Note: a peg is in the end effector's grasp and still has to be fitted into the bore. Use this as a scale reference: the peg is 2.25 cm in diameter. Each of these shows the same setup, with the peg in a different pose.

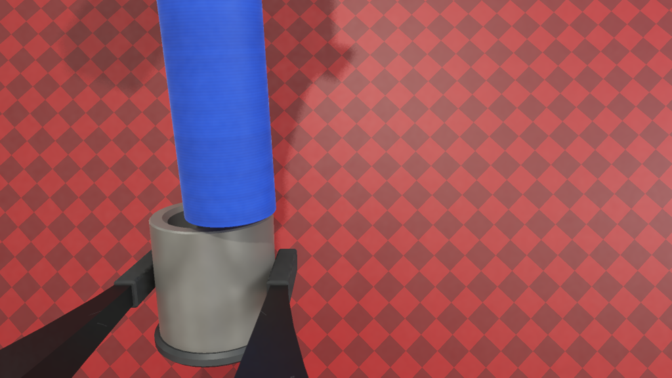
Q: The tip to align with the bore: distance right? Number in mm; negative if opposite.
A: -5
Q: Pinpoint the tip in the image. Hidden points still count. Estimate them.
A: (231, 211)
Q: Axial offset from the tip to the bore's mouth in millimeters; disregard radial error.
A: 3 mm

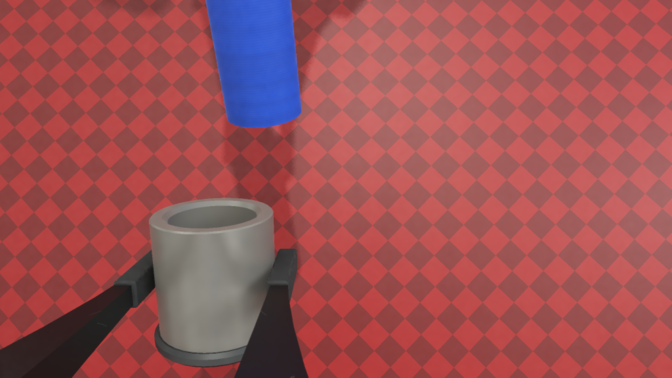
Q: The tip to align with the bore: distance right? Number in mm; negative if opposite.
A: -16
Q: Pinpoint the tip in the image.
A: (264, 113)
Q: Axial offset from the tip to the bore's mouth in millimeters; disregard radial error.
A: 25 mm

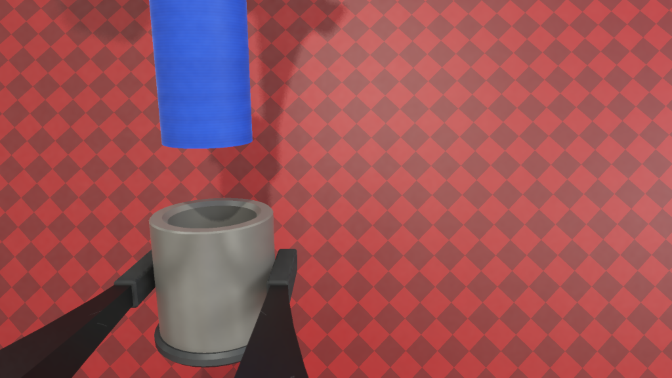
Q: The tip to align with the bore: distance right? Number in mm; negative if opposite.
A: 0
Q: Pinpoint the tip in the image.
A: (208, 141)
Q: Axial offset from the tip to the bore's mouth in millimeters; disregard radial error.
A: 19 mm

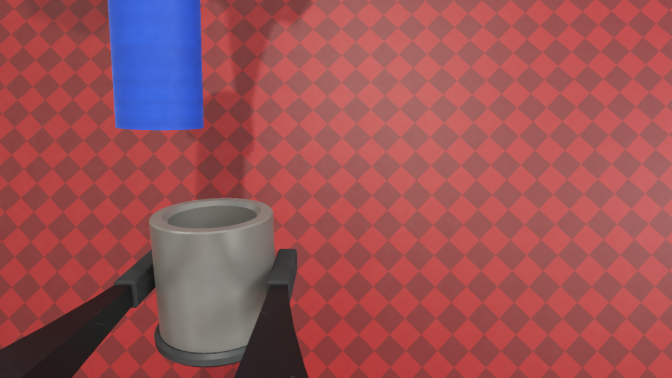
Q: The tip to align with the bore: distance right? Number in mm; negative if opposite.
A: 12
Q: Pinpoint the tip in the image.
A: (160, 127)
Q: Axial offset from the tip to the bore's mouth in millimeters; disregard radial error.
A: 22 mm

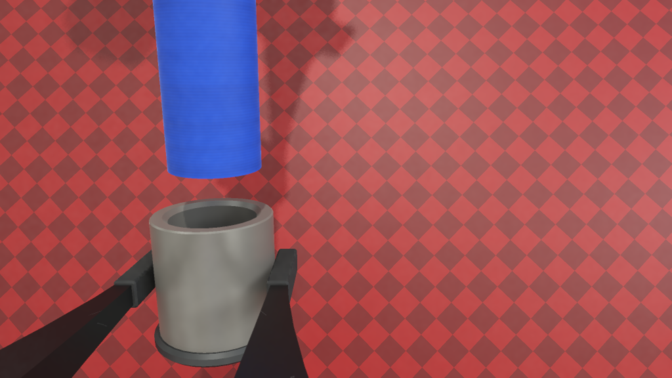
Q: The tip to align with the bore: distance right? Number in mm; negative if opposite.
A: -1
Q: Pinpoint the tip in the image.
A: (215, 167)
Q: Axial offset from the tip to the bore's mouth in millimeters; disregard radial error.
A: 14 mm

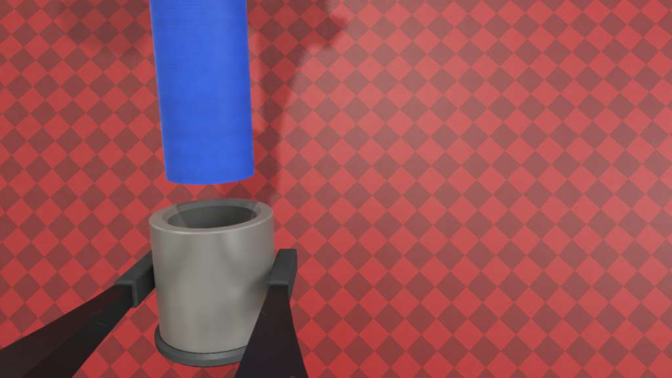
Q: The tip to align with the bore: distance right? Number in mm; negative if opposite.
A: 0
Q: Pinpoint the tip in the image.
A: (211, 174)
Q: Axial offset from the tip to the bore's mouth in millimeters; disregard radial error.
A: 10 mm

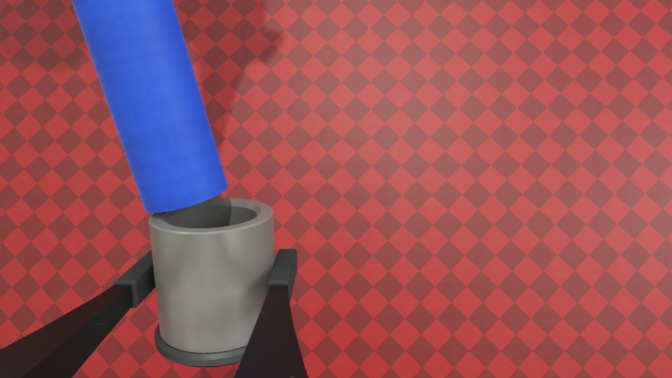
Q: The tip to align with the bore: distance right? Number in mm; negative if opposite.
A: 6
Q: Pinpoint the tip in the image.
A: (187, 197)
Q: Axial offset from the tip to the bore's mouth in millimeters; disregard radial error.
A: 3 mm

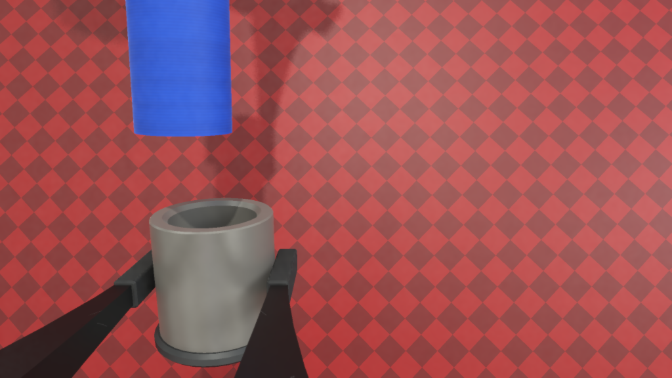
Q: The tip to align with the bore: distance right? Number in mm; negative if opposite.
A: 5
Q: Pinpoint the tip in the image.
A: (184, 132)
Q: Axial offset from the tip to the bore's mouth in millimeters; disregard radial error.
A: 23 mm
